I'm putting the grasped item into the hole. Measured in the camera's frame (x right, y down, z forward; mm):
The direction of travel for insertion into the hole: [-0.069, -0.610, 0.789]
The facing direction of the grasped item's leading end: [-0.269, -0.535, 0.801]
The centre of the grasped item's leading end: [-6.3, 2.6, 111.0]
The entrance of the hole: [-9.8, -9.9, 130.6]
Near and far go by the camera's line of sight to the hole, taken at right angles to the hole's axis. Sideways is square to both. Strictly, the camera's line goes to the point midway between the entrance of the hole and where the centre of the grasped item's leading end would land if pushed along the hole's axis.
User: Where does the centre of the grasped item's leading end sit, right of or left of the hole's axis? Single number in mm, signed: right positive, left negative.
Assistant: +1.8

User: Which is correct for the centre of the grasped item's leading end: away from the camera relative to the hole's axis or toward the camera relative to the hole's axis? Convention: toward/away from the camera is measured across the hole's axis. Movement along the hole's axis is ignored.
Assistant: toward

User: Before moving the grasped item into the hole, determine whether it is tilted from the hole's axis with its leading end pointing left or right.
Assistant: left

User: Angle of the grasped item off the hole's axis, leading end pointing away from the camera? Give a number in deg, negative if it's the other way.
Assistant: +4
